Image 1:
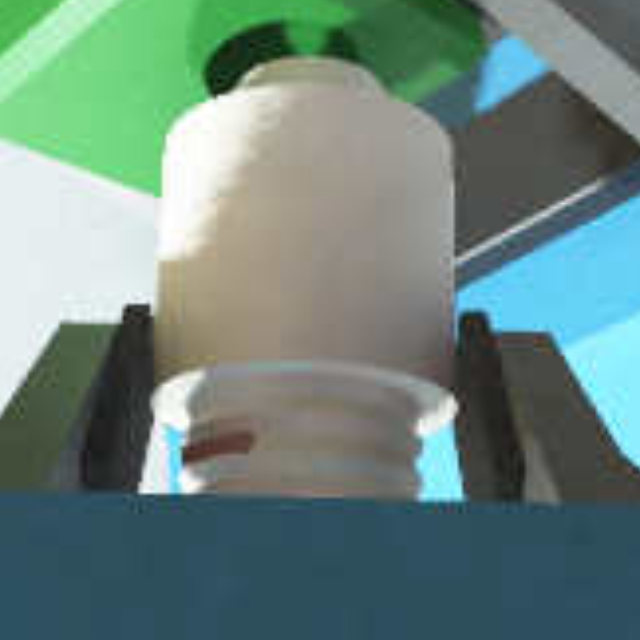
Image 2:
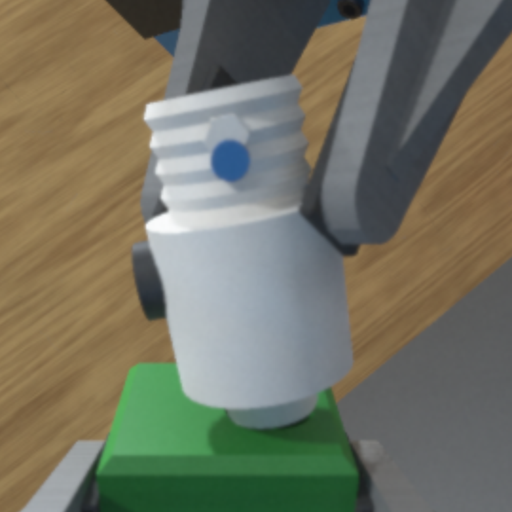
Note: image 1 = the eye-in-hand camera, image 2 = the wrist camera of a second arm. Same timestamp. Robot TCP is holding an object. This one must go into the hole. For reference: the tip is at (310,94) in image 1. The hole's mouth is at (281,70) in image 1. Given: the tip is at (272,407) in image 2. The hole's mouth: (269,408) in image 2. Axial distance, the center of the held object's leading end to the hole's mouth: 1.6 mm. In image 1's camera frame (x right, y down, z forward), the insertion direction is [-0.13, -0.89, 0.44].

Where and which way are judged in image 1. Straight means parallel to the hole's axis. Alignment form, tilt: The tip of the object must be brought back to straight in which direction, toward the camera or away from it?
The tip must be brought back 5° away from the camera.
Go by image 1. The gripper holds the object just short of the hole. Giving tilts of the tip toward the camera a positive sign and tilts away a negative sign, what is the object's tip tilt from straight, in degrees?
+5°
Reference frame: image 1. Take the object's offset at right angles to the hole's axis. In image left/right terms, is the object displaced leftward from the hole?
No
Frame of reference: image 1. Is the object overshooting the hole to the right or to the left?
right
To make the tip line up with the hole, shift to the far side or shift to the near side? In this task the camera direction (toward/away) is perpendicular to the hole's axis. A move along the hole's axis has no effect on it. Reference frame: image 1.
near side
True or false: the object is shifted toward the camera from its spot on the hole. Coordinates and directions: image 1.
False
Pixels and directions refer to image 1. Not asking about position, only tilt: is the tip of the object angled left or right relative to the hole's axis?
right
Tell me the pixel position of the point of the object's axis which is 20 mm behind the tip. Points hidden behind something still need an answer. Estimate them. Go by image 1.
(305,299)
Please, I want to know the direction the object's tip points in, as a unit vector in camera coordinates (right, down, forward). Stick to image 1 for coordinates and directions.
[0.03, -0.94, 0.35]
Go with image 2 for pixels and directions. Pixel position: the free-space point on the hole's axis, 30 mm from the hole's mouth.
(276,212)
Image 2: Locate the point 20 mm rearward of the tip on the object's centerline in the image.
(251,280)
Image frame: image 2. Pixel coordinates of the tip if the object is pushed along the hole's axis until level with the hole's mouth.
(272,417)
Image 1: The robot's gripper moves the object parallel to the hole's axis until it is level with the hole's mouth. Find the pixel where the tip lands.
(307,80)
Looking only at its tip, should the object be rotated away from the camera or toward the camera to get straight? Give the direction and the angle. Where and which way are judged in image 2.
Away from the camera, 2°
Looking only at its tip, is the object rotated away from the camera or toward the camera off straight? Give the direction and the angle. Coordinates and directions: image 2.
Toward the camera, 2°
